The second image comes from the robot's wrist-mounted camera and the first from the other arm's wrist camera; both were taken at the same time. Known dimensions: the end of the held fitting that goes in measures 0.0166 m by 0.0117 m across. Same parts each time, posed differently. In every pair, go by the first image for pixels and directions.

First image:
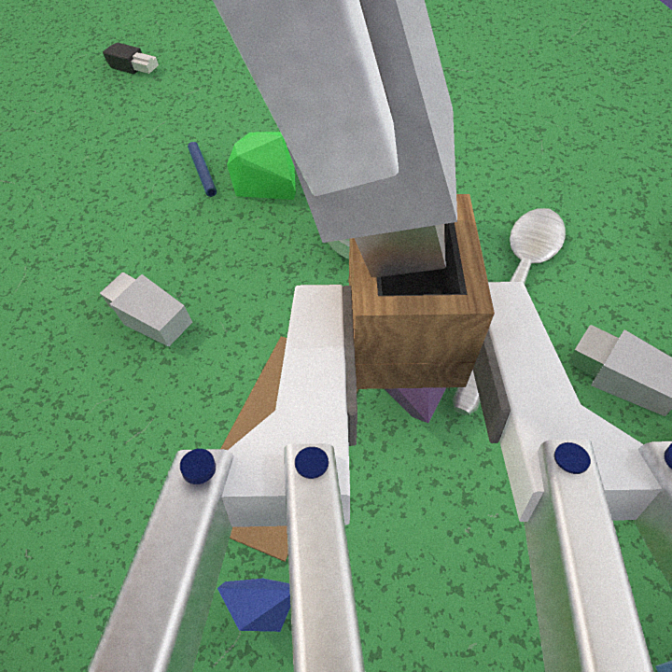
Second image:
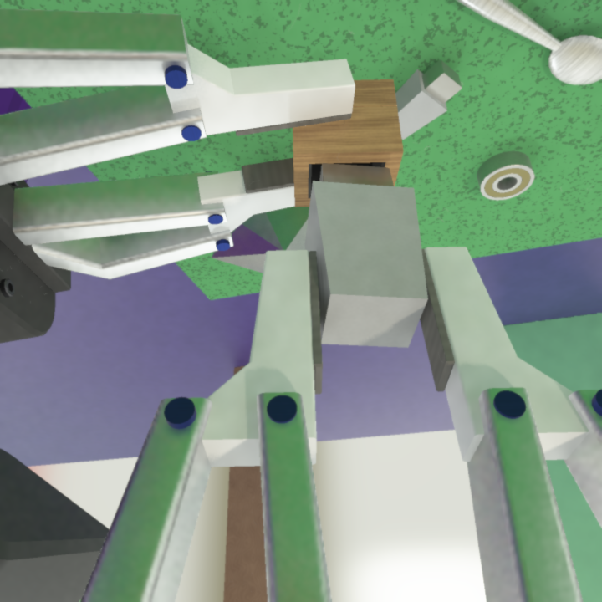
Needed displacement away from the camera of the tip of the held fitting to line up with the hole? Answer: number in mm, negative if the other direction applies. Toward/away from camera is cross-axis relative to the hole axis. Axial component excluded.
-1

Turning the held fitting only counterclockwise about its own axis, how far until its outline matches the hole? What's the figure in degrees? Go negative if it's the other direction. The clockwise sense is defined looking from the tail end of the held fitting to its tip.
5.9

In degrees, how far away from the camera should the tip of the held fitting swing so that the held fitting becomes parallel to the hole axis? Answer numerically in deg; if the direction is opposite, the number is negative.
-4.0
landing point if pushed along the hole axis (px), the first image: (408, 243)

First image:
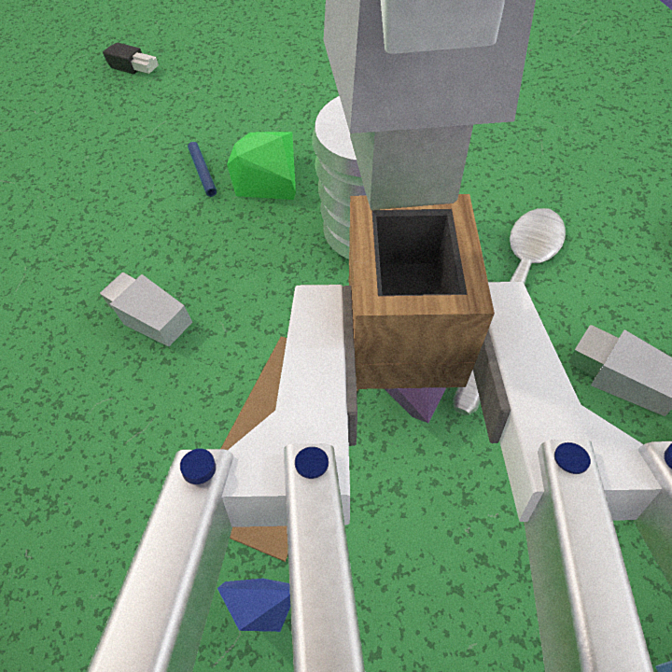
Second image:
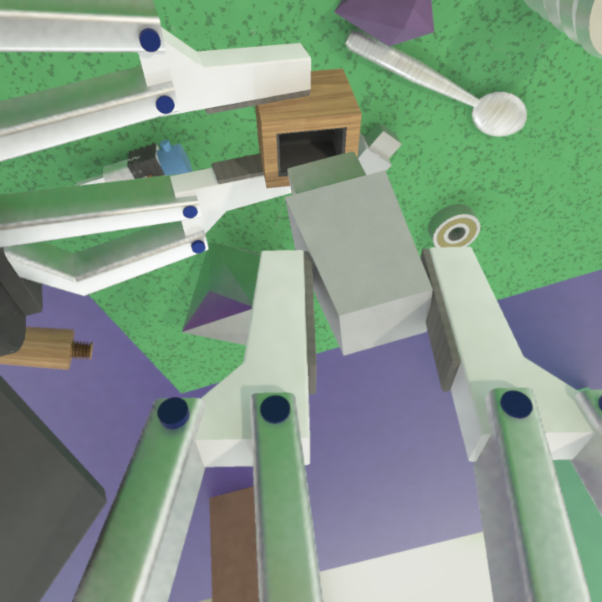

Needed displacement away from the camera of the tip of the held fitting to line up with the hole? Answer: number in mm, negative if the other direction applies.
1

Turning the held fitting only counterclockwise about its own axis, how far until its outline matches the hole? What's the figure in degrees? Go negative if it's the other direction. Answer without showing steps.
-7.2

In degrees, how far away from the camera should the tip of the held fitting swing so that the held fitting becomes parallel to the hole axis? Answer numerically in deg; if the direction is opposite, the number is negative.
5.4
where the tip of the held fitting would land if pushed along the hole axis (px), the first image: (391, 251)

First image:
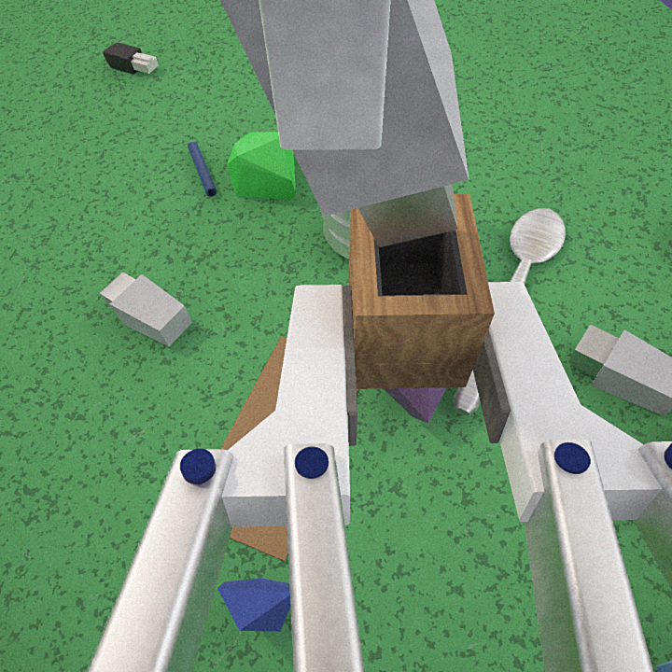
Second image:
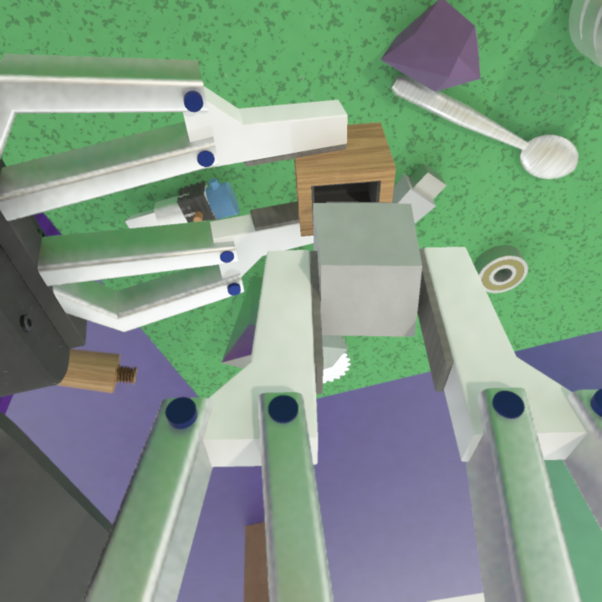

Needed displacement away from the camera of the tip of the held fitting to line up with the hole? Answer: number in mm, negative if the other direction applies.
-2

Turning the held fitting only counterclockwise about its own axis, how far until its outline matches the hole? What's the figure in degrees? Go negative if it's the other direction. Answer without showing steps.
2.2

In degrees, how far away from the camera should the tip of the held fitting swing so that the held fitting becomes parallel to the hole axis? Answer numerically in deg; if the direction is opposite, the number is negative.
-10.1
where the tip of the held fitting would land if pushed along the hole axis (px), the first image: (408, 241)

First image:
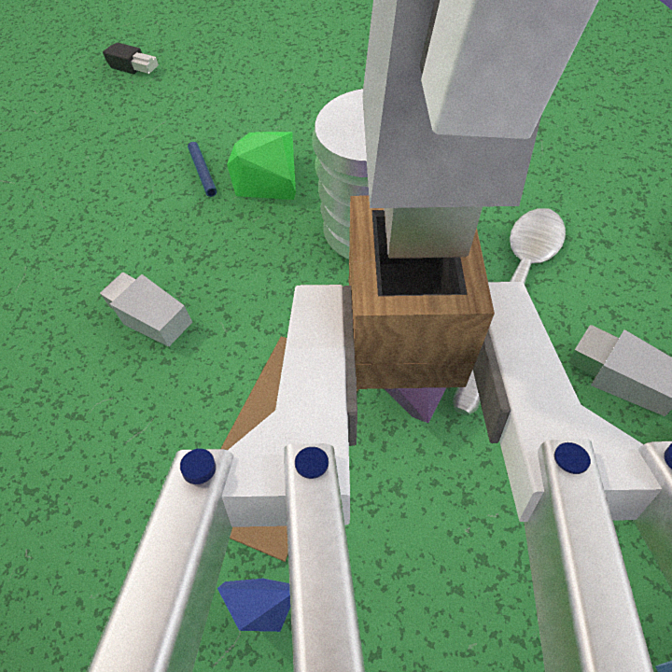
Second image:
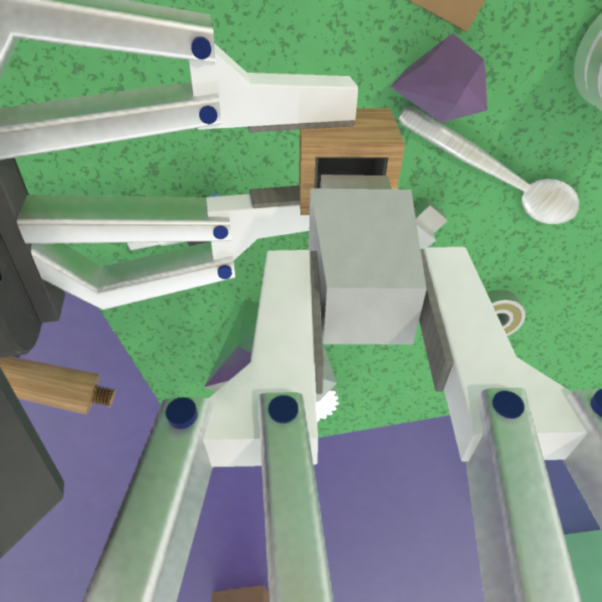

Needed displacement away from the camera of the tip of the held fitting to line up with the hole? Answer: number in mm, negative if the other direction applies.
0

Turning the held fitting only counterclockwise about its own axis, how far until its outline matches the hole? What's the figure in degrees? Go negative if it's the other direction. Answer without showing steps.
0.0

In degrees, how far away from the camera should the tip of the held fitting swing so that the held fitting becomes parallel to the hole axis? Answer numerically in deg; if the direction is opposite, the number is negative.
-0.6
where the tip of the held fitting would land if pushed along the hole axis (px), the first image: (416, 250)

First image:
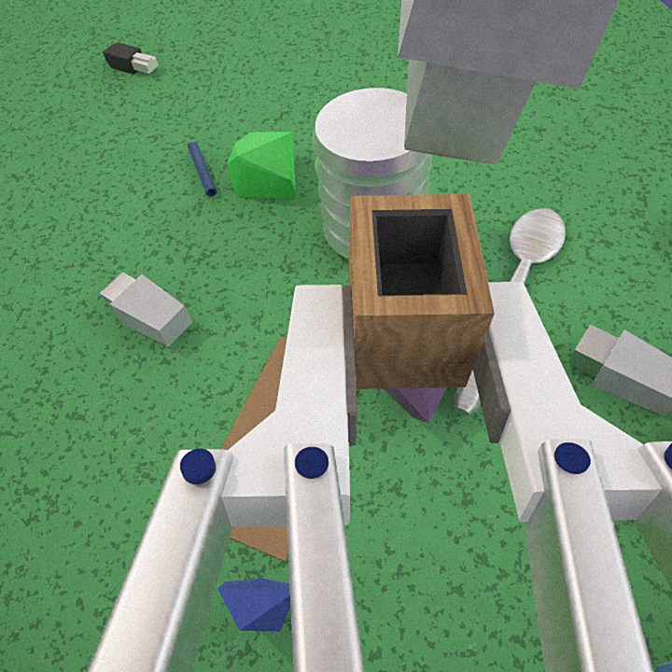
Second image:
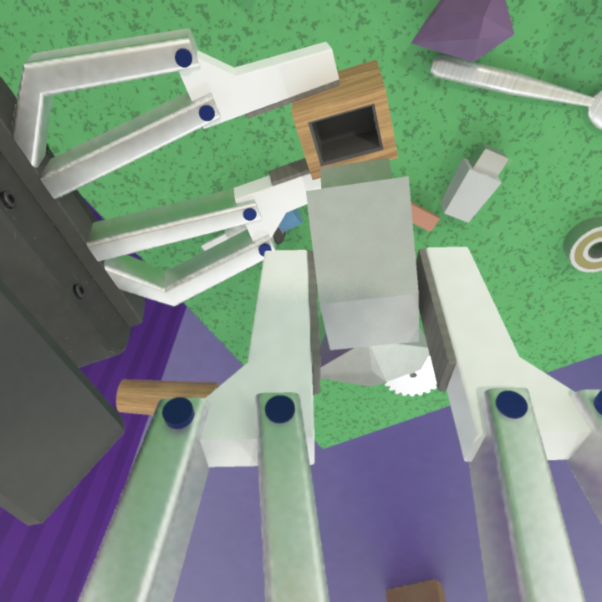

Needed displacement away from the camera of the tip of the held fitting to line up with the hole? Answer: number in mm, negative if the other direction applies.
-1

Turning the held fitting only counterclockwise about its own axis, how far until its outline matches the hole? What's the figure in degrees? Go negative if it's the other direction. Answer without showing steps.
6.5

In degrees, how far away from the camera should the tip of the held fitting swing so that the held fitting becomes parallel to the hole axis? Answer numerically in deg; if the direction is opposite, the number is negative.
-0.2
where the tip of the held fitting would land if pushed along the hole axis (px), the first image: (425, 245)
